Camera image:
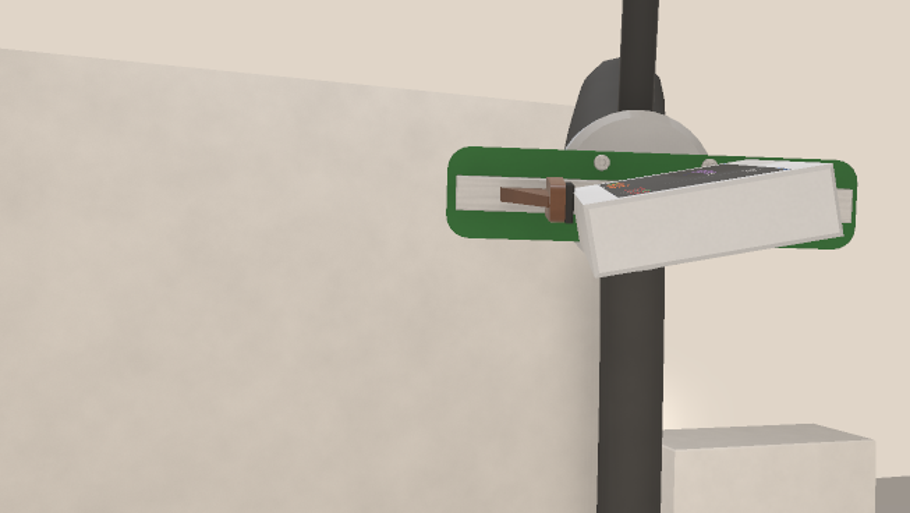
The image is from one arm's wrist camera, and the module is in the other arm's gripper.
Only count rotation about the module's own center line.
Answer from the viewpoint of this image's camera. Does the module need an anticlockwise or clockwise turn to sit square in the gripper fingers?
Clockwise
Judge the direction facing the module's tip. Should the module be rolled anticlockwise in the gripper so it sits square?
No
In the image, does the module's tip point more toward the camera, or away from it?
Toward
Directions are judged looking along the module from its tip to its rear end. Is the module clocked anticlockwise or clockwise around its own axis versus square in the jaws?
Anticlockwise
